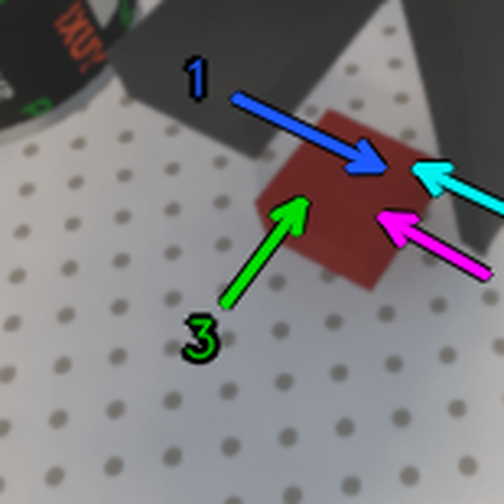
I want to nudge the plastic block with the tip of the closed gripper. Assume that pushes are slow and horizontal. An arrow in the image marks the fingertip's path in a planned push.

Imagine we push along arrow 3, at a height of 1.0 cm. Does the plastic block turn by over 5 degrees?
Yes.
